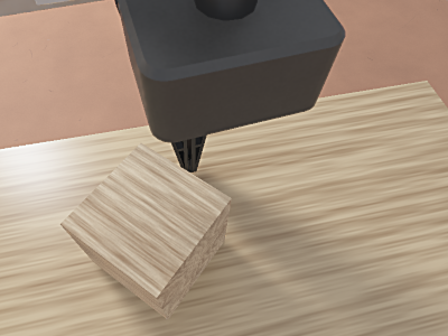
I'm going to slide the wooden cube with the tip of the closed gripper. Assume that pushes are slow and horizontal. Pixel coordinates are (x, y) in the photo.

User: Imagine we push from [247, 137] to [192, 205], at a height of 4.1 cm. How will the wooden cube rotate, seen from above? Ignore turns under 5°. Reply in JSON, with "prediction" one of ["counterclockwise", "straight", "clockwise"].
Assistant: {"prediction": "clockwise"}

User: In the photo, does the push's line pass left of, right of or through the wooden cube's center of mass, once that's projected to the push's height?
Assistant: Right of it

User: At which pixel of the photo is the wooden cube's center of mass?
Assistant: [154, 233]

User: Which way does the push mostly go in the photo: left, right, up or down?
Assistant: down
